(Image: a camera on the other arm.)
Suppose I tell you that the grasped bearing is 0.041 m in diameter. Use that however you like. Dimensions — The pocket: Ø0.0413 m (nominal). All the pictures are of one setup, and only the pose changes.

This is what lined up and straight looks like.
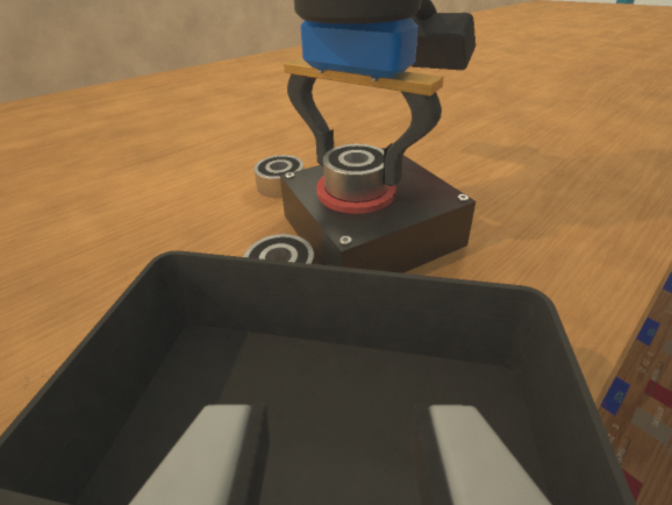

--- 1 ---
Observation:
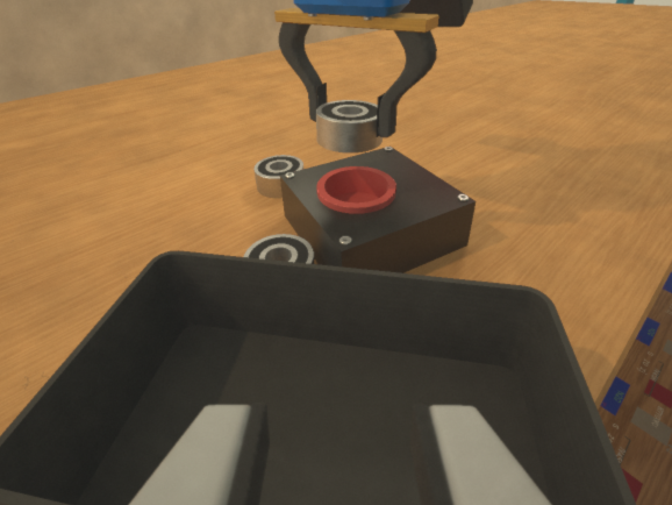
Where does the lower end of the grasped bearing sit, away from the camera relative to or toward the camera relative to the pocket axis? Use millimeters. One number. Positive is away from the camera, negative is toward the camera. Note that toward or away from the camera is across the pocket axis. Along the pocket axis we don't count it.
+8.0
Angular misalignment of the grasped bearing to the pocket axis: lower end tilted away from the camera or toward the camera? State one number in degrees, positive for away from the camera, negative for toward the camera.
-1
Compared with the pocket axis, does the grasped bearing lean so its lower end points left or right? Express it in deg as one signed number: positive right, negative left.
-2
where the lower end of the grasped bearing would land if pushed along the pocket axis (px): [349, 178]

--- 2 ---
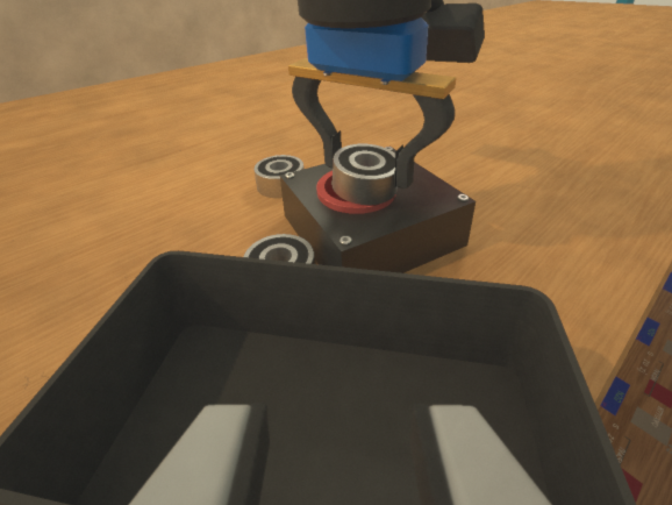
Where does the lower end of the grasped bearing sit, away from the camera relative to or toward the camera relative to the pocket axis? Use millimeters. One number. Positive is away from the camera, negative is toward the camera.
-3.7
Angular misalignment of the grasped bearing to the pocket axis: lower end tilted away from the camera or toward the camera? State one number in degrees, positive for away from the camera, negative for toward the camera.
+3
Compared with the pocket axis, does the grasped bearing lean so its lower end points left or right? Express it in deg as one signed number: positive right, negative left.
-4
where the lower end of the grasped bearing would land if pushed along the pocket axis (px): [364, 188]

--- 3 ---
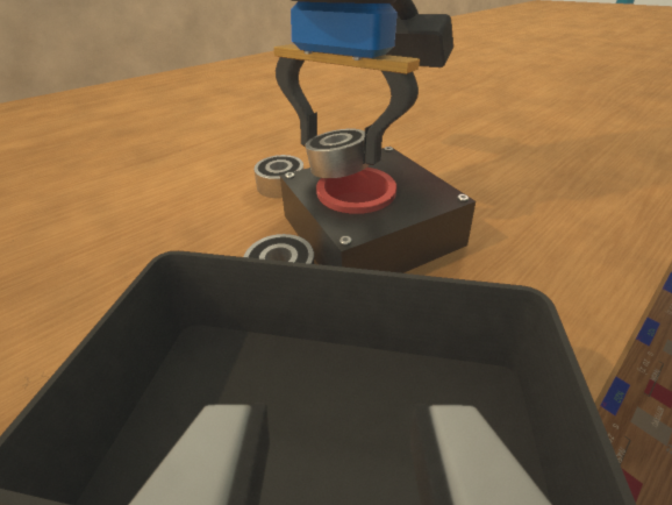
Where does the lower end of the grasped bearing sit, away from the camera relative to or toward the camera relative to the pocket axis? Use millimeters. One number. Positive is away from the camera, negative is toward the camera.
+16.4
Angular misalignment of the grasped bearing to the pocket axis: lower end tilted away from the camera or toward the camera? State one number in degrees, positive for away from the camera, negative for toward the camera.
-6
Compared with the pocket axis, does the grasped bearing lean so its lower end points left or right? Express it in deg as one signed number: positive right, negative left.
+9
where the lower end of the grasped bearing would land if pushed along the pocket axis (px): [340, 172]

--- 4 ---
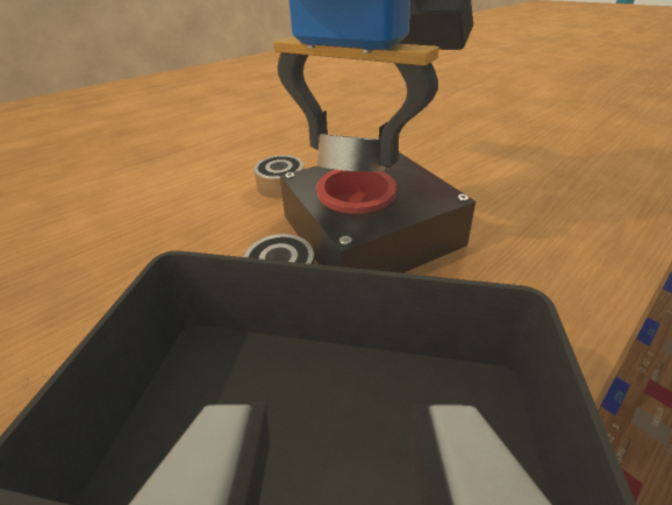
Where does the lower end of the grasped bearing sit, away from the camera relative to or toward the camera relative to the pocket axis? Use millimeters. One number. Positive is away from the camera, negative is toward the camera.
-5.7
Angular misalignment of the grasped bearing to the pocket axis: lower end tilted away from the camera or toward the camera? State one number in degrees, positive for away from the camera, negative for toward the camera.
-23
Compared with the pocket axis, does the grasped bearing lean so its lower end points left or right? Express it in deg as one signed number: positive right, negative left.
-5
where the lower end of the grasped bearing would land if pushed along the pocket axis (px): [350, 189]
